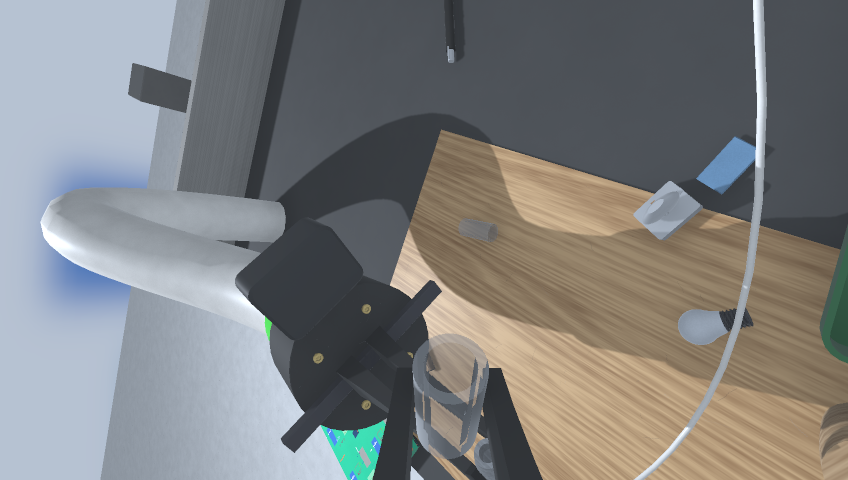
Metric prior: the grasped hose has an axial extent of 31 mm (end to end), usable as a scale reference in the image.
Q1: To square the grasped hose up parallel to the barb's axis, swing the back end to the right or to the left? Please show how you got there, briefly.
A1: Leading end at (446, 426)
30 mm back along its center line: (450, 369)
If it were straight, that would be at (403, 377)
The difference has a component of 45.3 px to the right
At about 4.61 px/mm, that's 45.3 / 4.61 = 9.8 mm
Its back end leans asin(9.8 / 30) = 19° that way, so its leading end points to the left
Answer: Left

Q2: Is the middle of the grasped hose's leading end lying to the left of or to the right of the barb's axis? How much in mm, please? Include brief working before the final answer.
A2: Leading end at (446, 426), barb at (487, 453)
Gap along the axis ≈ 25.1 mm
Pushed straight on, it lands at (471, 455)
Its miss has a component of 15.9 px to the left
Scale that way ≈ 3.29 px/mm
Offset = 15.9 / 3.29 = 4.8 mm
Answer: 4.8 mm left

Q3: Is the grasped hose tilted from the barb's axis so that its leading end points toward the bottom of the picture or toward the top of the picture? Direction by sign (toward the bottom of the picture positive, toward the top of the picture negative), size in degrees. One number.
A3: 2
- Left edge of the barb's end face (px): (473, 454)
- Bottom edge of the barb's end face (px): (489, 468)
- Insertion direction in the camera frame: [0.34, 0.65, 0.68]
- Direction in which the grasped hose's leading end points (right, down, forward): [0.01, 0.71, 0.70]
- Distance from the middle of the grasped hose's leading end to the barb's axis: 4.8 mm
